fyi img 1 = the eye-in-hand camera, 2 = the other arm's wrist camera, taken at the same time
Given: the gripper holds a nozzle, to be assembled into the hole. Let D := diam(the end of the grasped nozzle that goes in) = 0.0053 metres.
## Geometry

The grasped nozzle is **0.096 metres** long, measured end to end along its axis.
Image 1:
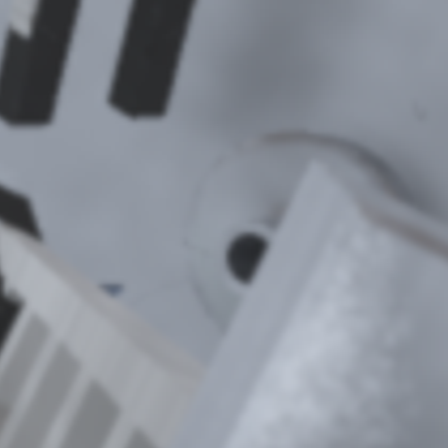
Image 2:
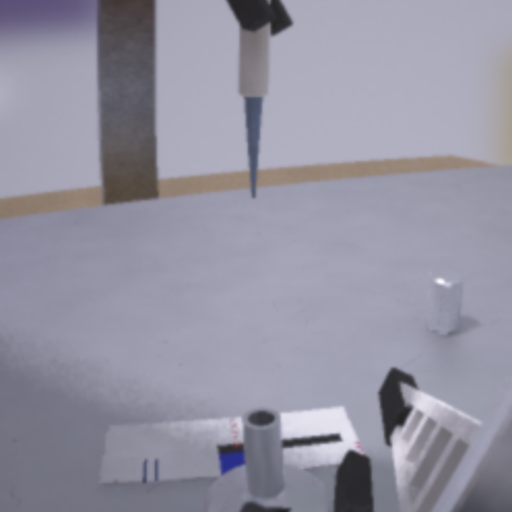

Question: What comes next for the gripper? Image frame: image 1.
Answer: It's lined up and straight, so slide it straight in.
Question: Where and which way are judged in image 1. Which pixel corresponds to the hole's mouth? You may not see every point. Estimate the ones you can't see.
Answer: (251, 259)
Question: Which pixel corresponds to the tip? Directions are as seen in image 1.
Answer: (120, 288)
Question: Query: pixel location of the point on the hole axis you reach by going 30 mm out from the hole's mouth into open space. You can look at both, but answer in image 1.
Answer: (204, 269)
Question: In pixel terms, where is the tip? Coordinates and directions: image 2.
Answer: (253, 198)
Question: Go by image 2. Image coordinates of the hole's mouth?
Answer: (261, 418)
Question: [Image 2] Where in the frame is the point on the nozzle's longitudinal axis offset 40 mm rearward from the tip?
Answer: (254, 54)
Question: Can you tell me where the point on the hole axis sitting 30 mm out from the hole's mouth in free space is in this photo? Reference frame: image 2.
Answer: (257, 335)
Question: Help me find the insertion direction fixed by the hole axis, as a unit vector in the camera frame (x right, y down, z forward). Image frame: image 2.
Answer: [-0.03, 0.96, 0.29]
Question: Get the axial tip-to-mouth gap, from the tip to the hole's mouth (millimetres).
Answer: 72 mm
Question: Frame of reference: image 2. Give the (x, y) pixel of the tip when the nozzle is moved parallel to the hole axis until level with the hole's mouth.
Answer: (261, 418)
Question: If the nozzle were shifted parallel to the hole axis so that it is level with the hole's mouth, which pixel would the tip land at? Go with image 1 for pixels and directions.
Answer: (251, 259)
